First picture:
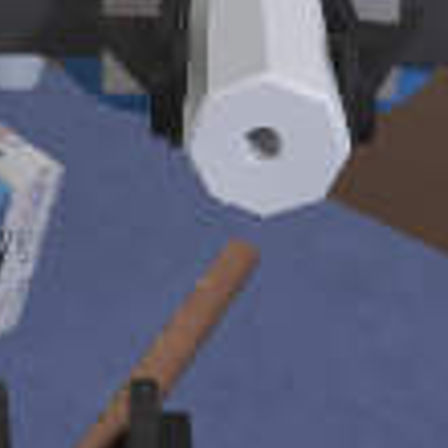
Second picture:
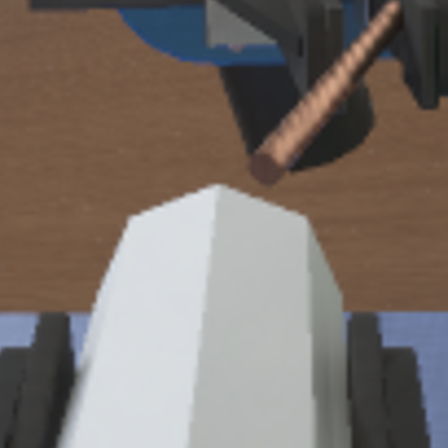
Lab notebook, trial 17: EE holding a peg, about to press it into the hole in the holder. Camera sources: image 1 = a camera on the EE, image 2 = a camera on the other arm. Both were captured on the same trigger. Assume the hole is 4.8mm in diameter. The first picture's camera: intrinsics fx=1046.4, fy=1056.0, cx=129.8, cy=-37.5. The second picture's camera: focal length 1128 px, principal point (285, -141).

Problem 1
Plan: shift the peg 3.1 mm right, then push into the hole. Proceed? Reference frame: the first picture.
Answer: No. Swing the peg's rear end 23° right and 5° away from the camera, pivoting on its tip. Then make that move, and slide it straight in.

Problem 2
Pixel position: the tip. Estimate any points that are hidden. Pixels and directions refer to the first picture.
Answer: (241, 255)

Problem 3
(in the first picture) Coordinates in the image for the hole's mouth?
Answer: (261, 145)

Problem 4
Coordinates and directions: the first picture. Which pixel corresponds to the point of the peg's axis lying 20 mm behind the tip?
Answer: (163, 365)

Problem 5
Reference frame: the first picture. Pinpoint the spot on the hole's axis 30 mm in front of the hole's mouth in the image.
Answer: (272, 299)

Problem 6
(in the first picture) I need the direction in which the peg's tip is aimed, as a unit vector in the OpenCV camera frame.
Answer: [0.46, -0.29, 0.84]

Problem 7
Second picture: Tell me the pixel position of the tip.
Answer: (264, 169)

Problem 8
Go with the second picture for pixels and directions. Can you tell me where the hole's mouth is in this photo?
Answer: (226, 284)

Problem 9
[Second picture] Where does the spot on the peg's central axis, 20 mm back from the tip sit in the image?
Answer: (328, 93)

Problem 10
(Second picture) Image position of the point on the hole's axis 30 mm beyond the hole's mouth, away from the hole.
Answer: (239, 137)

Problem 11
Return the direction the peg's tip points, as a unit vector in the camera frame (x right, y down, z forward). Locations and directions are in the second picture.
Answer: [-0.39, 0.24, -0.89]

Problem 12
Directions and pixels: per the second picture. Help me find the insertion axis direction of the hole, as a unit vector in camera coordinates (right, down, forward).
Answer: [0.00, 0.21, -0.98]

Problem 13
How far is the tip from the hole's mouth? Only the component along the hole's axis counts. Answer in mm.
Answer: 22.6 mm

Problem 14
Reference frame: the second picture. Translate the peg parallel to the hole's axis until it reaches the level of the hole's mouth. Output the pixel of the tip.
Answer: (260, 286)

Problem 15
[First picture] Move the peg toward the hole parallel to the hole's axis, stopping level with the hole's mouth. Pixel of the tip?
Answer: (238, 146)
